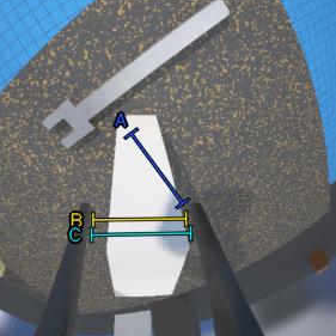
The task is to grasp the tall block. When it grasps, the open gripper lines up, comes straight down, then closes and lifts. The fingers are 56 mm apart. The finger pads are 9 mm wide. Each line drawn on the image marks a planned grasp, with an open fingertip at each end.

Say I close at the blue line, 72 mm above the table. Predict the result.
It slips out as the fingers close.
